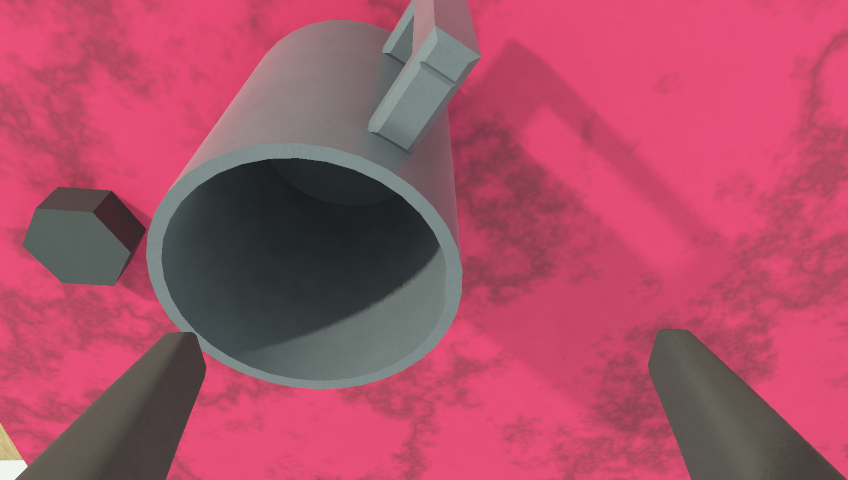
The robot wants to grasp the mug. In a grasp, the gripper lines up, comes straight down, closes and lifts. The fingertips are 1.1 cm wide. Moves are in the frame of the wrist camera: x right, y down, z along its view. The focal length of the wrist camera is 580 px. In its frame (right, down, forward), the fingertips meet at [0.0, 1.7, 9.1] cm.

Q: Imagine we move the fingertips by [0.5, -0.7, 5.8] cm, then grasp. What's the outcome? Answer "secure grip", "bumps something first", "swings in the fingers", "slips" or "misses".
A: secure grip
